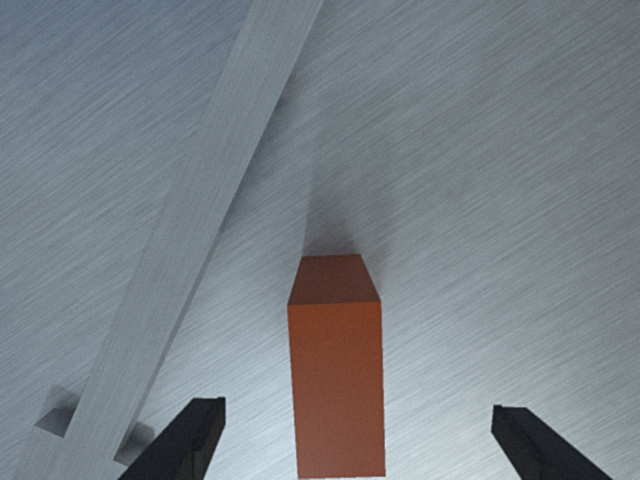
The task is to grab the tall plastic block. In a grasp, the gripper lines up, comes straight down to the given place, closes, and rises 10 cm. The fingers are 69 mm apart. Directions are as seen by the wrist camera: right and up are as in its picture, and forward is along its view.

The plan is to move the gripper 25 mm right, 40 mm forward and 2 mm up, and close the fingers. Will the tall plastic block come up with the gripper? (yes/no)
no

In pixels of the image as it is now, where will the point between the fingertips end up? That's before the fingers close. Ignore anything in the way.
(416, 361)
